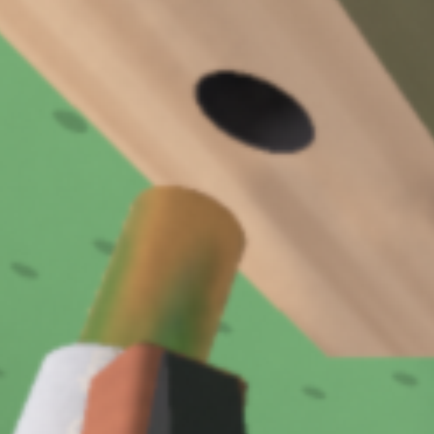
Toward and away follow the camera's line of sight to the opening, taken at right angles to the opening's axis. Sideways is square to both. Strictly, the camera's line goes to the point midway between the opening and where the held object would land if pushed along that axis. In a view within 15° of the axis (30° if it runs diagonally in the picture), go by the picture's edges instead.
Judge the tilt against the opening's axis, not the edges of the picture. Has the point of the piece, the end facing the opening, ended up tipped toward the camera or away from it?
Away from it

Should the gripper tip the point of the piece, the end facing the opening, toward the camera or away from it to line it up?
Toward the camera

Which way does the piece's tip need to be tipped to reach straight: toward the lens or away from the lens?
Toward the lens, by 8°.

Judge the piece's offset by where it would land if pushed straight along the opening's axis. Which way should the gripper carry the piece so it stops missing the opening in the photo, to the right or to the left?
It should carry it to the right.

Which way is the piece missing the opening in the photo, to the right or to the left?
It's missing it to the left.

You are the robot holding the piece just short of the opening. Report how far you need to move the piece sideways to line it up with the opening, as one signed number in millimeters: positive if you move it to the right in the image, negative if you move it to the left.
+1.5 mm
